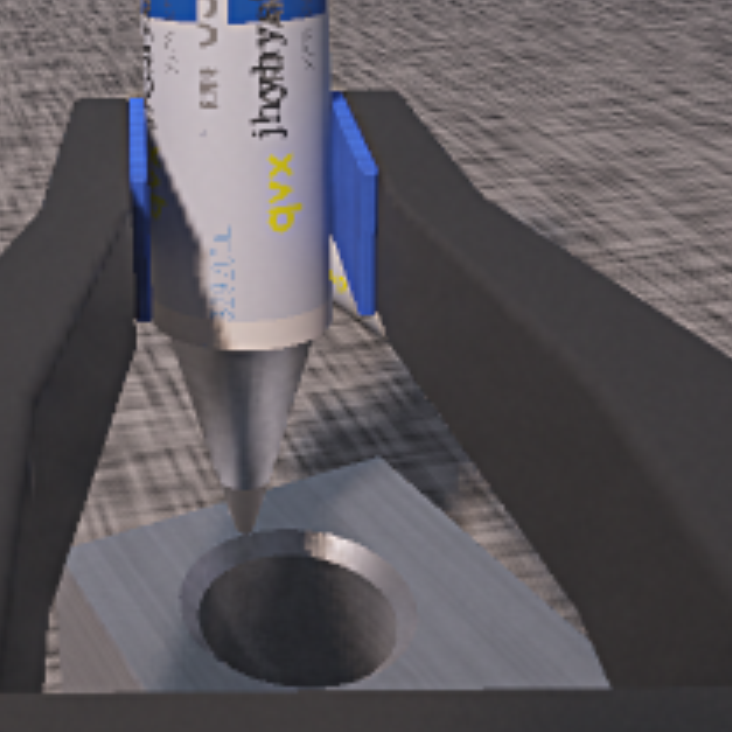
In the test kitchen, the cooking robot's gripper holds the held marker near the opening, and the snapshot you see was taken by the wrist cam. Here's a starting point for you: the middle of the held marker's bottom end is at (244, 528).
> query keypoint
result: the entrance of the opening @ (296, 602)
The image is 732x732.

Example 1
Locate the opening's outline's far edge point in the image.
(294, 540)
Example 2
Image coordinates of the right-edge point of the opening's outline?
(397, 607)
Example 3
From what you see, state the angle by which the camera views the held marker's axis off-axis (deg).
61 degrees
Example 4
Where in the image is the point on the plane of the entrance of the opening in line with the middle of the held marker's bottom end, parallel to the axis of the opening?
(245, 574)
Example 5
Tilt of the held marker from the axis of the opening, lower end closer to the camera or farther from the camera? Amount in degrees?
closer, 6 degrees
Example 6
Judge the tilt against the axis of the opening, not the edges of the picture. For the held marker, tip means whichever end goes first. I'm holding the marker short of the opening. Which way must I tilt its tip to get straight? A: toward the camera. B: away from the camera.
B
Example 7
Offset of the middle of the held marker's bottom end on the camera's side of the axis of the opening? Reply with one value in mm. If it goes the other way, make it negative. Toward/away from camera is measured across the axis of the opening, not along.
-3.8
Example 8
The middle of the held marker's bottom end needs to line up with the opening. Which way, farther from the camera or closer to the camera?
closer
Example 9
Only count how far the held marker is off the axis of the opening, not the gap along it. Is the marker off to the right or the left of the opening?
It's off to the left.
